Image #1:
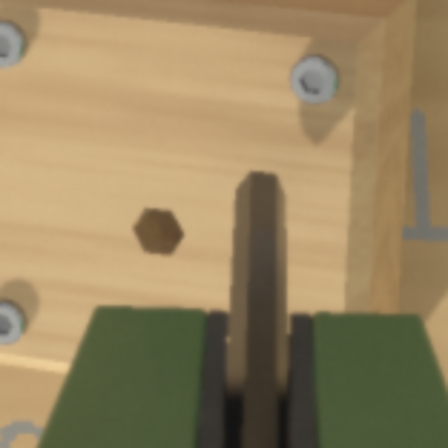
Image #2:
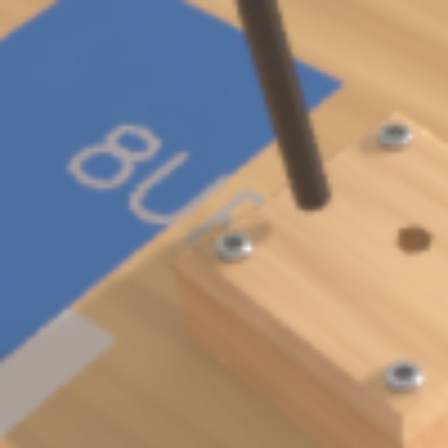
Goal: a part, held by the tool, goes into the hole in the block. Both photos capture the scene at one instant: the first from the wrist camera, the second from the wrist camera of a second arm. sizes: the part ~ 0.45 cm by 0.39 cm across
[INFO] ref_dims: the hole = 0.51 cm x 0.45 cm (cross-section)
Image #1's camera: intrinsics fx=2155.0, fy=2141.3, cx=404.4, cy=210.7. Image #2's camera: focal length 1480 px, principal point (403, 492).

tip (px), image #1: (260, 191)
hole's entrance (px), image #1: (158, 231)
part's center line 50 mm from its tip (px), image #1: (256, 438)
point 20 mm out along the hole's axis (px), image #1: (80, 306)
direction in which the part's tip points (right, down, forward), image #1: [-0.06, -0.34, 0.94]
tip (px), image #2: (314, 204)
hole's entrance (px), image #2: (413, 239)
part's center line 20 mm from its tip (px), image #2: (270, 51)
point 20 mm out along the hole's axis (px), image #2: (409, 109)
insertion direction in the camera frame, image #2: [0.03, 0.58, 0.82]
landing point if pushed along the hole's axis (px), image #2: (316, 223)
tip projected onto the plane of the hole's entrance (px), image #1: (270, 180)
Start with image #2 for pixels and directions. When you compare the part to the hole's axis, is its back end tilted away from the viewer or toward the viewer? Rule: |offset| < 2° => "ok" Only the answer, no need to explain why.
away
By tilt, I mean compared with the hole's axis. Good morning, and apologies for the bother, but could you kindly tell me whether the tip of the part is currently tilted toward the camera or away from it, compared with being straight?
Toward
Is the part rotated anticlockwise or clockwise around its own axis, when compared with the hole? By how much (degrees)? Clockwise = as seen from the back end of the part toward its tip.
clockwise, 6°
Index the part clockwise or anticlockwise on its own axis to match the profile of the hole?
anticlockwise
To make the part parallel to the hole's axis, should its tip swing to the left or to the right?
left
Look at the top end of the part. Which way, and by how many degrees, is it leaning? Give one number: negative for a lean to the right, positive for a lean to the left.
+10°
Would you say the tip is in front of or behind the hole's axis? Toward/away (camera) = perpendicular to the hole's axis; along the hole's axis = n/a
behind
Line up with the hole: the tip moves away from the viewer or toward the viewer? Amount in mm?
toward, 4 mm
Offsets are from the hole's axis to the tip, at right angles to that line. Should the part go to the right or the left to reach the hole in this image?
The right
